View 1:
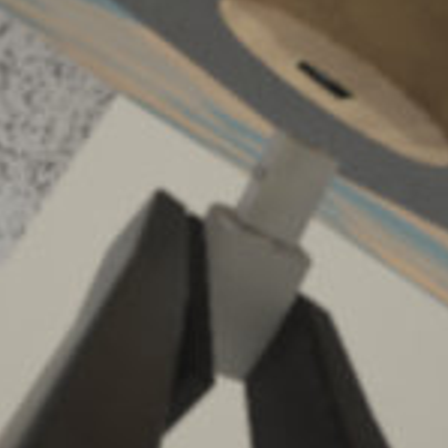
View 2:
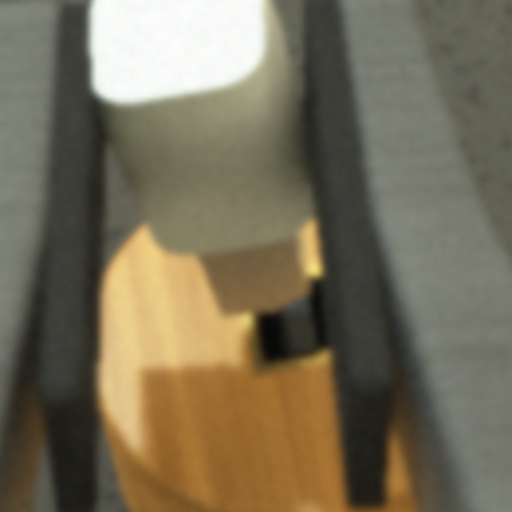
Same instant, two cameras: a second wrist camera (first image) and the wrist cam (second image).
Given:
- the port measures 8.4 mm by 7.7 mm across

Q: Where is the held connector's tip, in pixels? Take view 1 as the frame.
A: [306, 142]

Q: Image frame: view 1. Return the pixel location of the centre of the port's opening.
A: [323, 80]

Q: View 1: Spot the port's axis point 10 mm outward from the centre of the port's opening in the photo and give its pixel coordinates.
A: [278, 147]

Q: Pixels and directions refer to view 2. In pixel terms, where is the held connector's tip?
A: [264, 273]

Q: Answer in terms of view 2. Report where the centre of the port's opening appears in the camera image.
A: [298, 315]

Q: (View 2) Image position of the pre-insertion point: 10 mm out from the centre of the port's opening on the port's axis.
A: [296, 254]

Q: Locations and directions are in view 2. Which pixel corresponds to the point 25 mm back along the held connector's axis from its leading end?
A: [191, 70]

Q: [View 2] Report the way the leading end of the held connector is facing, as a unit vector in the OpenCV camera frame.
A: [0.25, 0.63, 0.74]

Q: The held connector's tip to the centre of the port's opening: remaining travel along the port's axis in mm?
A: 7.5 mm

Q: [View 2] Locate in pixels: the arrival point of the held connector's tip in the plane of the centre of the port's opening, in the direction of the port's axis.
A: [267, 317]

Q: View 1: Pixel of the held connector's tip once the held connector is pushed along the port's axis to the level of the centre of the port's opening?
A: [340, 93]

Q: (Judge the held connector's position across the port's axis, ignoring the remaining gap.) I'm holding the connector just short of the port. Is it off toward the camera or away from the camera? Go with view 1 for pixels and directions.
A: It's off away from the camera.

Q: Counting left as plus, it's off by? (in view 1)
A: -2.5 mm

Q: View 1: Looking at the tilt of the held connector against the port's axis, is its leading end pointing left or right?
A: Left

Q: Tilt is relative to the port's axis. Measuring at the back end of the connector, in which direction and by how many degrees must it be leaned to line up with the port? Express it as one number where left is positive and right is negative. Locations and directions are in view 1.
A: +8°

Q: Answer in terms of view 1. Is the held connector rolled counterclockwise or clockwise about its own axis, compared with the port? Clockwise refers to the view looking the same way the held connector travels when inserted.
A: Clockwise

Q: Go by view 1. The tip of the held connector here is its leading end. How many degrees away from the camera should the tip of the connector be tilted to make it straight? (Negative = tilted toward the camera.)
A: 8°

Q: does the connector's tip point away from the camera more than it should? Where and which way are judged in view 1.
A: no

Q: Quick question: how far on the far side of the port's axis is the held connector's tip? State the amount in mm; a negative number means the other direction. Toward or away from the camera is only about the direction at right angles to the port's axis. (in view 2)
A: -0.1
